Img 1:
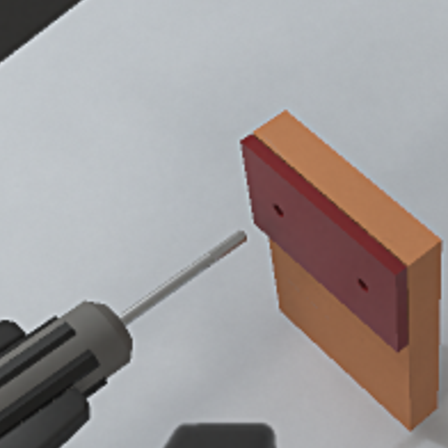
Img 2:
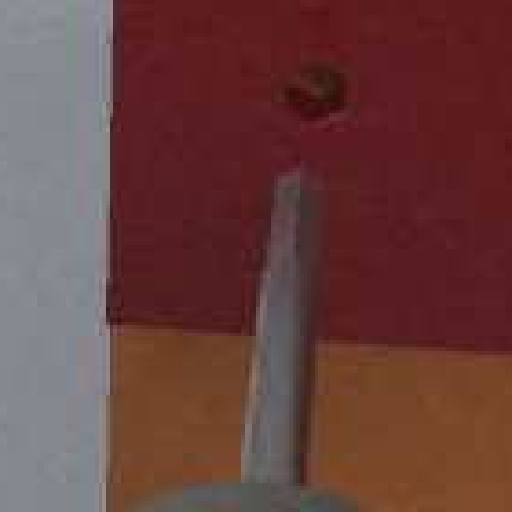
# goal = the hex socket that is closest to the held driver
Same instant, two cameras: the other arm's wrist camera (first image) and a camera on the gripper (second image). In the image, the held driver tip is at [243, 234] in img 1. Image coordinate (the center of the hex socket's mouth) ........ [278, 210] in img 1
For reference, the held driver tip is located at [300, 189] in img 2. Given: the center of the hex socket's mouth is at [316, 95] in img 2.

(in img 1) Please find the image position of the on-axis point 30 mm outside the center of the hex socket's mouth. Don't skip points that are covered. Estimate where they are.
[180, 280]

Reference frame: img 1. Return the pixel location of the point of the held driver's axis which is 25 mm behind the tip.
[160, 293]

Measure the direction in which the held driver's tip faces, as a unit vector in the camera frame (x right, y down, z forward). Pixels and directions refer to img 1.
[0.71, -0.56, 0.44]

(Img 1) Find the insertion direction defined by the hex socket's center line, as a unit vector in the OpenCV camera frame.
[0.71, -0.56, 0.44]

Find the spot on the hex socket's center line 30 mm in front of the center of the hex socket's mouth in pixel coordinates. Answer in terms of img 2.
[291, 375]

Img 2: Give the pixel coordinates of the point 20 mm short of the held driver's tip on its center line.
[281, 388]

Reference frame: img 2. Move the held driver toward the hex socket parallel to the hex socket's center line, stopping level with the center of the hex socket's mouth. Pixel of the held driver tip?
[308, 101]

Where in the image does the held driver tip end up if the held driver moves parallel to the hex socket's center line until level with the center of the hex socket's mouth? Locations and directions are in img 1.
[277, 210]

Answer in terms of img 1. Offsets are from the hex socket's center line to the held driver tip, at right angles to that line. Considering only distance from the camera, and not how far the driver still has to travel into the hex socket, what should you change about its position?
Move it closer to the camera
